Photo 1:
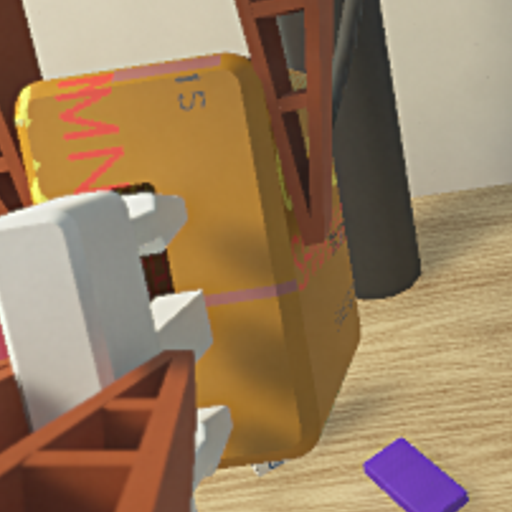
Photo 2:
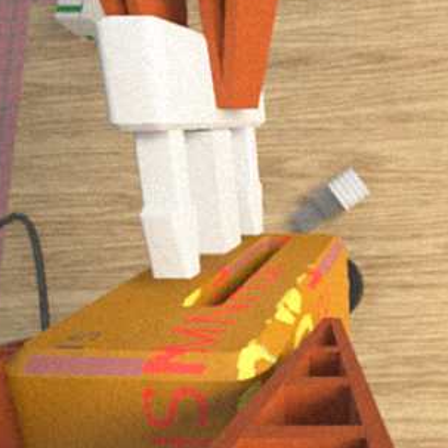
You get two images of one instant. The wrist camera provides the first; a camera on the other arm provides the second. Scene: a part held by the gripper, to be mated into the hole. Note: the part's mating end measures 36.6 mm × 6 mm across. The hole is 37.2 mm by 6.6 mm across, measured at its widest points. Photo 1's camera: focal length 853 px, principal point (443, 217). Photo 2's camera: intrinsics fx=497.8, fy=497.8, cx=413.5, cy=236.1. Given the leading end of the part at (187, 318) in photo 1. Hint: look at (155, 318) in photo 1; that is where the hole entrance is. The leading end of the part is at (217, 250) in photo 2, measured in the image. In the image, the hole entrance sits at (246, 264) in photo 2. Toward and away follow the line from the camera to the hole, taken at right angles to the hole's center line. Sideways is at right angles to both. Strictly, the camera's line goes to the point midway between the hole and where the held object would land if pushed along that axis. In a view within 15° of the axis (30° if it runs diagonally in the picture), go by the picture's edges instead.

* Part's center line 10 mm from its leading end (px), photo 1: (163, 341)
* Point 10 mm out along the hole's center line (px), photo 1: (128, 337)
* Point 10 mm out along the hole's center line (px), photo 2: (240, 211)
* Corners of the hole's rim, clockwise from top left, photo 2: (177, 306), (263, 236), (293, 236), (220, 306)
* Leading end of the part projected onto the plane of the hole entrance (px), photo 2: (219, 264)
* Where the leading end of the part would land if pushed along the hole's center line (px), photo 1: (193, 314)

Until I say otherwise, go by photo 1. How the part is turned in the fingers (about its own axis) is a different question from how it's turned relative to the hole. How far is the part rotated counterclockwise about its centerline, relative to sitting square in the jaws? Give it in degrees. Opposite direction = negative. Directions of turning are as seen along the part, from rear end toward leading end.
10

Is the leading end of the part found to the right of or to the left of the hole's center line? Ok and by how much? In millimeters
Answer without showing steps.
5.2 mm right

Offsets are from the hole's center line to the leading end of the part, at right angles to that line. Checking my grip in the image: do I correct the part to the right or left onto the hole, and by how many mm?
Left, 5.2 mm

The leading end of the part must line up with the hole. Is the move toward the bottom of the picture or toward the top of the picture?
Down

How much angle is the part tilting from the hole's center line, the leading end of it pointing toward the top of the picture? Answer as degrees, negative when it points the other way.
3

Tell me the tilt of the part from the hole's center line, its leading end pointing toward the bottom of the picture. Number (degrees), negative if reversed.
-3

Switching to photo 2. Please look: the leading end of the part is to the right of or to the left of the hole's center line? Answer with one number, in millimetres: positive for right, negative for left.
-4.7

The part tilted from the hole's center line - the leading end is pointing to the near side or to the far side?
Near side

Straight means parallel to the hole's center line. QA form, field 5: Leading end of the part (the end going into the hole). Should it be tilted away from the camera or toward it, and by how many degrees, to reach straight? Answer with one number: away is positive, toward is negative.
3°
